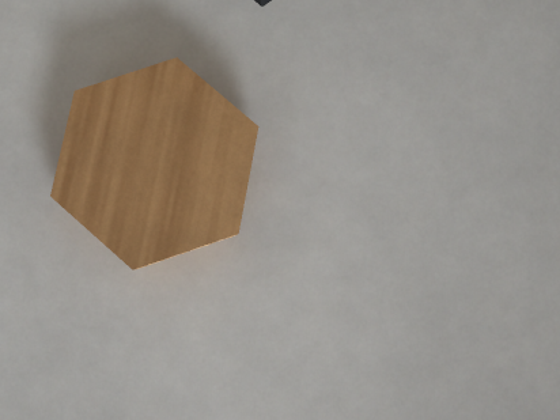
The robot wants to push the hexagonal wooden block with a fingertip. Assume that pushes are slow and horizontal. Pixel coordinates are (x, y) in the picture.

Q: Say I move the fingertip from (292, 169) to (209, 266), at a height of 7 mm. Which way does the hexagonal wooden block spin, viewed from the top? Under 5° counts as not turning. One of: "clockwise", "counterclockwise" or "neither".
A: clockwise
